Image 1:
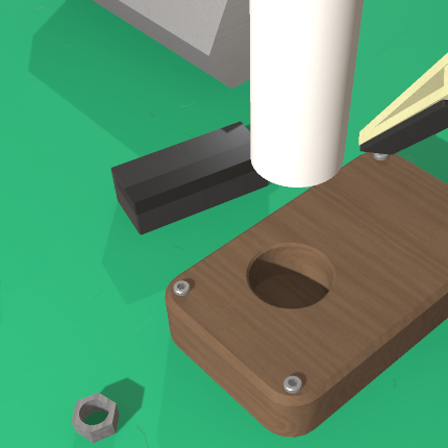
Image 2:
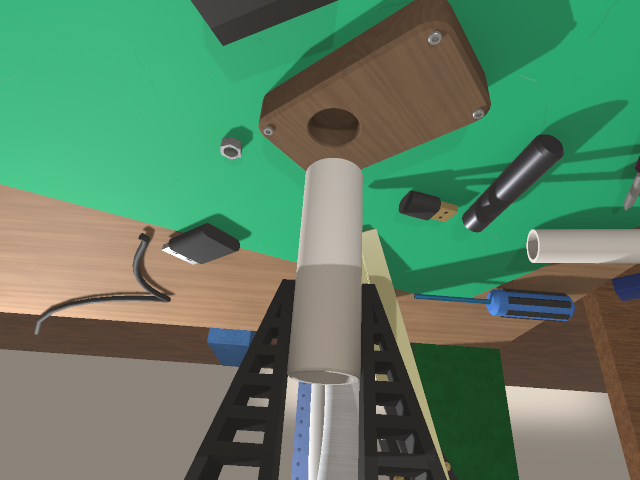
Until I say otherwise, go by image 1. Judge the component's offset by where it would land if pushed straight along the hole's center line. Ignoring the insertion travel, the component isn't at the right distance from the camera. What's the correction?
Bring it closer to the camera.
